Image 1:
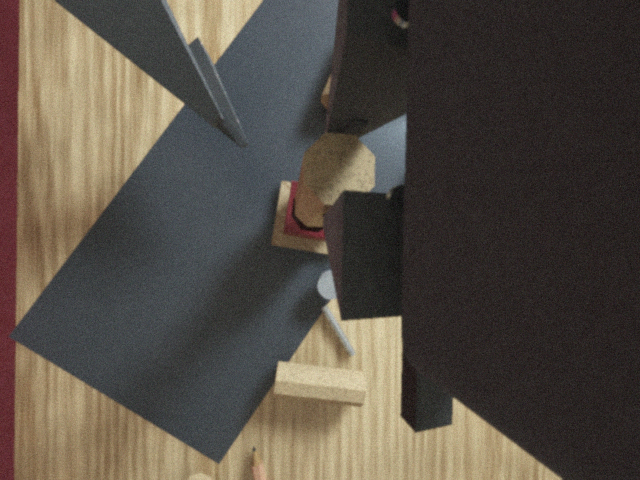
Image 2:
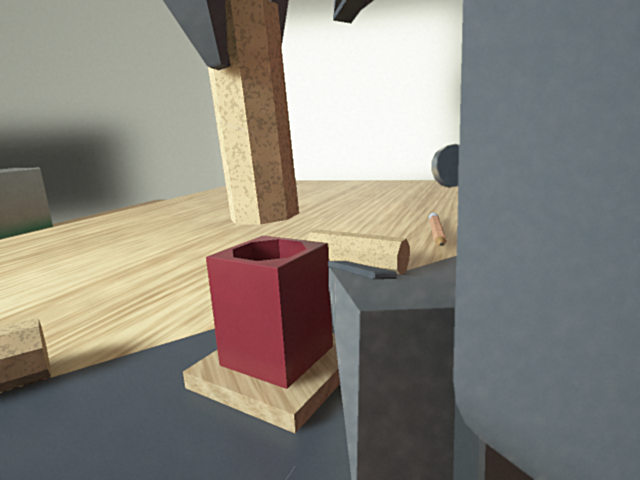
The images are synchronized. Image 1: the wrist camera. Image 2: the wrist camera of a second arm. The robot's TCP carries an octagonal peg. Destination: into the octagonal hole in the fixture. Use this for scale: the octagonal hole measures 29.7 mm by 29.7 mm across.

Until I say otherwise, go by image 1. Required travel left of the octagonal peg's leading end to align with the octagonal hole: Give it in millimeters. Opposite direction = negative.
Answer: 0.1
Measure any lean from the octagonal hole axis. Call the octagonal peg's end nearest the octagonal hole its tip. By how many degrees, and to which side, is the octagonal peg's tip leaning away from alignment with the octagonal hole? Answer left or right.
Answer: 2 degrees, left
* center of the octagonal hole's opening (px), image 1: x=312, y=210
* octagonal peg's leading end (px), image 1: x=314, y=206
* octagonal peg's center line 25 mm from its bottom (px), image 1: x=320, y=198
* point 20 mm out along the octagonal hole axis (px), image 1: x=315, y=205
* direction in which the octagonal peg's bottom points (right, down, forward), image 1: [-0.13, 0.03, 0.99]
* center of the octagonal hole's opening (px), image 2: x=268, y=249
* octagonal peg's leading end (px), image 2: x=265, y=216
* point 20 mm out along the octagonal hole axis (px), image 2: x=264, y=201
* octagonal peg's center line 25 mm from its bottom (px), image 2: x=257, y=154
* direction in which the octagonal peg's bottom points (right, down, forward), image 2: [0.09, 0.96, 0.27]
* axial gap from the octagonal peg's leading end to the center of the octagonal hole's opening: 13.9 mm
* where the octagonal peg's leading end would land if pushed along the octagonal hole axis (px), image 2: x=268, y=249
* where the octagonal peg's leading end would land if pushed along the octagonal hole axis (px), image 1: x=313, y=209
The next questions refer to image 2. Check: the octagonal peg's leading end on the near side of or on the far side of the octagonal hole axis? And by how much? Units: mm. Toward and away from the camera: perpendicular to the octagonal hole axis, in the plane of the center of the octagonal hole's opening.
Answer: 0.4 mm to the near side
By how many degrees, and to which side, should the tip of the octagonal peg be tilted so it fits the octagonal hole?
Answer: 2° to the left
